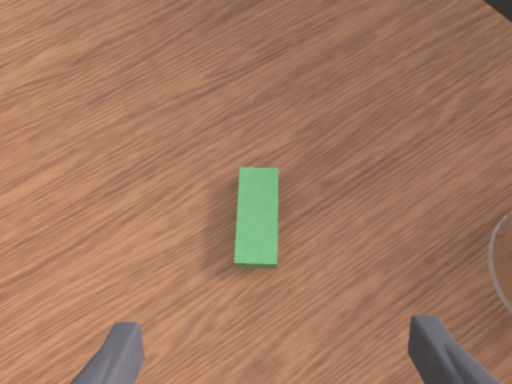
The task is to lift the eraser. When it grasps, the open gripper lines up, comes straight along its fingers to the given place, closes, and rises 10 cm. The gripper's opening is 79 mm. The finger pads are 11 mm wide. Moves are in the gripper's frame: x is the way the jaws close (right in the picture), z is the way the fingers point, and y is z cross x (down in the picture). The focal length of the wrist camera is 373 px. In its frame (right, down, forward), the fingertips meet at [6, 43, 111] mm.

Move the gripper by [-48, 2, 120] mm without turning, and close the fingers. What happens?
A finger hits the eraser on the way in.

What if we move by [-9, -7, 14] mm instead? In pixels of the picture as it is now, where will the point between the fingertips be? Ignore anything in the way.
[246, 292]

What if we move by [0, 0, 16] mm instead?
[273, 305]

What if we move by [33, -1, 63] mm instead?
[341, 243]

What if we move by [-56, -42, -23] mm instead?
[6, 249]

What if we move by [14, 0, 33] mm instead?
[308, 279]

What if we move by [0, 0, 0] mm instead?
[275, 338]

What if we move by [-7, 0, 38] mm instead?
[253, 274]
